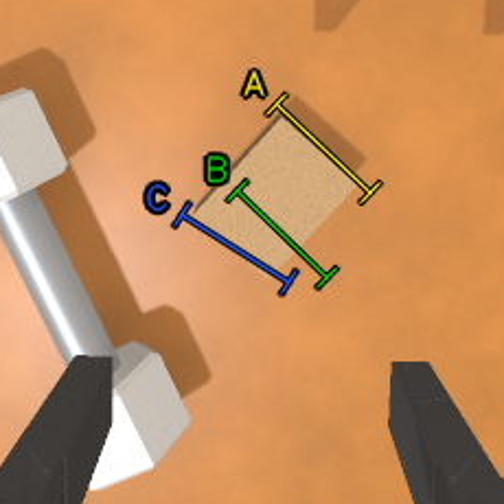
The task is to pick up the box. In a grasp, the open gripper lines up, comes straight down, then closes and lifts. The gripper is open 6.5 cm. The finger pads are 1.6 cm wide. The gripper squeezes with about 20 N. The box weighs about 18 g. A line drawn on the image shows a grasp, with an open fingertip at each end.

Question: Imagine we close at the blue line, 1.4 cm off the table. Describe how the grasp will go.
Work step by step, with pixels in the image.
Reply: Open fingertips: [181, 214] and [288, 282]
Way in: clear.
The fingers overlap it by 0.8 cm from their tips.
Width at the pads: 5.0 cm
Once gripped, the pads press on it head-on.
Weight: about 18 g
Center of mass: [274, 195], 3.1 cm horizontally from the middle of where it's gripped
The pads can hold that.
Answer: It's held firmly, and lifts cleanly.
